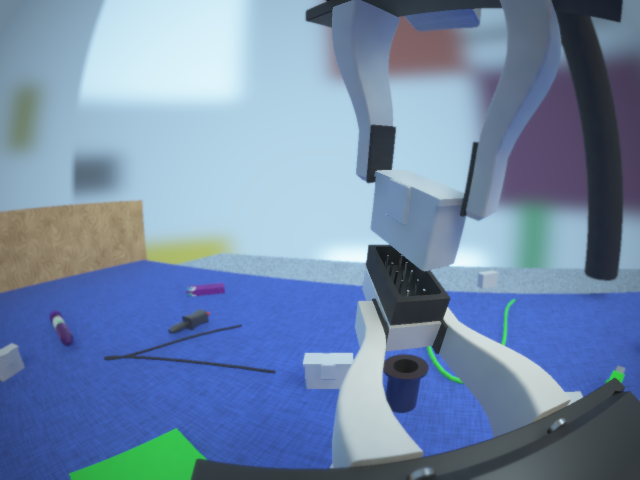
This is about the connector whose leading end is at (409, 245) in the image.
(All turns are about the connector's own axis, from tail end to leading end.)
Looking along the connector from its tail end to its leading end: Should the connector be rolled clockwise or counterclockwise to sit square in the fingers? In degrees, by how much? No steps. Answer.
counterclockwise, 17°

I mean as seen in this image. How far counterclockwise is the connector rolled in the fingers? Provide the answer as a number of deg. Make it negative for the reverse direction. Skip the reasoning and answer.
-17

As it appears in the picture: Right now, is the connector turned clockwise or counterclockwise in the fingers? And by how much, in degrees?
clockwise, 17°

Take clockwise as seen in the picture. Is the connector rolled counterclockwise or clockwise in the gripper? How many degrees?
clockwise, 17°
